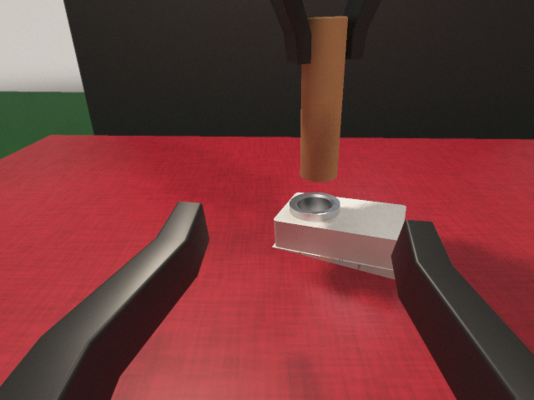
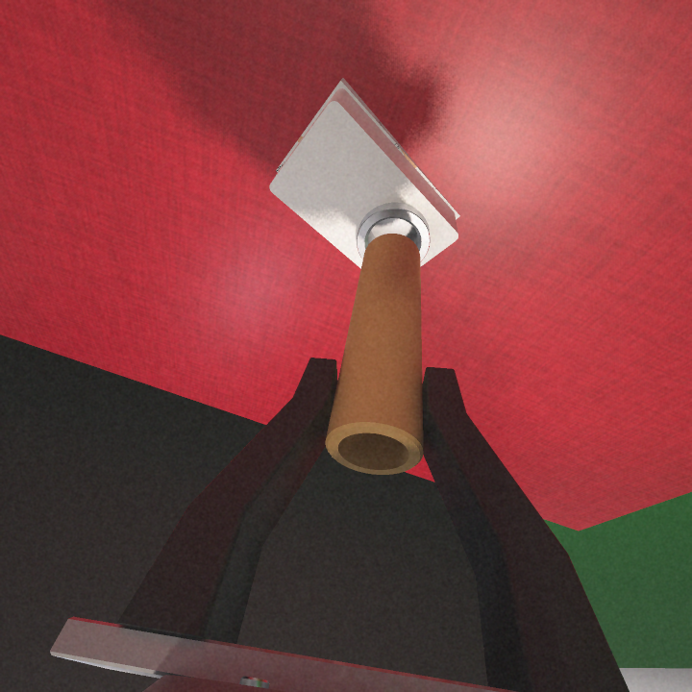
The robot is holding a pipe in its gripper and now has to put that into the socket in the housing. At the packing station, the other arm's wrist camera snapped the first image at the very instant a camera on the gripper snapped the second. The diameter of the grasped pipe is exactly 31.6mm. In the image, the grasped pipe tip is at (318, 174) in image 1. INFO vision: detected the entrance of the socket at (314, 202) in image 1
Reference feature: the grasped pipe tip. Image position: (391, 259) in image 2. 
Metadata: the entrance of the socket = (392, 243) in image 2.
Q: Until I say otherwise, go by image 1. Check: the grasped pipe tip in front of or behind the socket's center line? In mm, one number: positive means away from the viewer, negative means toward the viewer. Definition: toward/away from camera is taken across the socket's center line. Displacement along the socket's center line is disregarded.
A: -6.9
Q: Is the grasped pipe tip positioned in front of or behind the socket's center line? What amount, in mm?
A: 6.9 mm in front
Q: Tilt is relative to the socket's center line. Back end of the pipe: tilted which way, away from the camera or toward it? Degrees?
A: Toward the camera, 2°
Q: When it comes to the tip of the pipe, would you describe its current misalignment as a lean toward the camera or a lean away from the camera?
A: Away
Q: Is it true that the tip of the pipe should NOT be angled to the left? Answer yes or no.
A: yes
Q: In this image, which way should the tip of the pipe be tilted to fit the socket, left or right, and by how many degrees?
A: Right, 2 degrees
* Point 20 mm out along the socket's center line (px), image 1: (314, 182)
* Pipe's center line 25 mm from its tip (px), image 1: (319, 146)
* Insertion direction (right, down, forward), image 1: [0.06, 0.91, 0.42]
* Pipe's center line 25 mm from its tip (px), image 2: (389, 285)
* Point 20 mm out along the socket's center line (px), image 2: (391, 261)
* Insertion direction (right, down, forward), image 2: [0.13, -0.73, 0.67]
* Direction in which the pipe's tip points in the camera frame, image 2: [0.14, -0.70, 0.70]
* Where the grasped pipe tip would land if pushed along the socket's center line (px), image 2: (393, 232)
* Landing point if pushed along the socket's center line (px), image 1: (318, 205)
